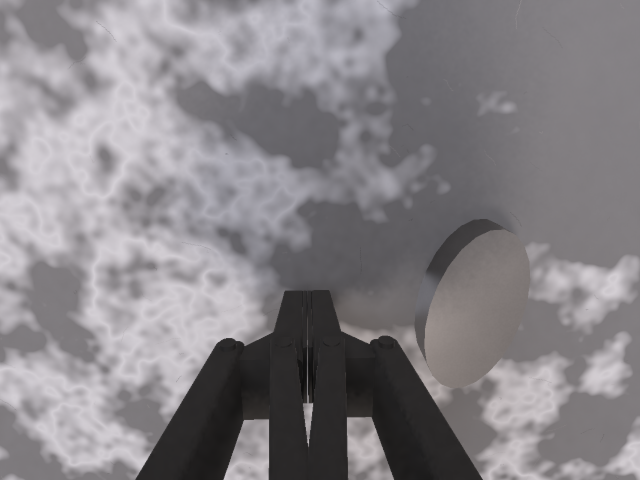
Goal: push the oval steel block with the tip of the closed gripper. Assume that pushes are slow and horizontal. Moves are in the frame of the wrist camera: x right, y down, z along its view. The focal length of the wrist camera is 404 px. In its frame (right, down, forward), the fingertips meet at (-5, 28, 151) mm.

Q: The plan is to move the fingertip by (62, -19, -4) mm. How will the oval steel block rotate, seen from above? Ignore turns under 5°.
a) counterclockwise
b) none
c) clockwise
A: c

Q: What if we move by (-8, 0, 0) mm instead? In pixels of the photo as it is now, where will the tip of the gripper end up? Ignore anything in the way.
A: (285, 315)

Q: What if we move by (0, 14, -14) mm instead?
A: (305, 361)

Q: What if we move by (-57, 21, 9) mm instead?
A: (162, 364)

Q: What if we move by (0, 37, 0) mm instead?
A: (307, 412)

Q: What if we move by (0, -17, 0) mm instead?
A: (306, 267)
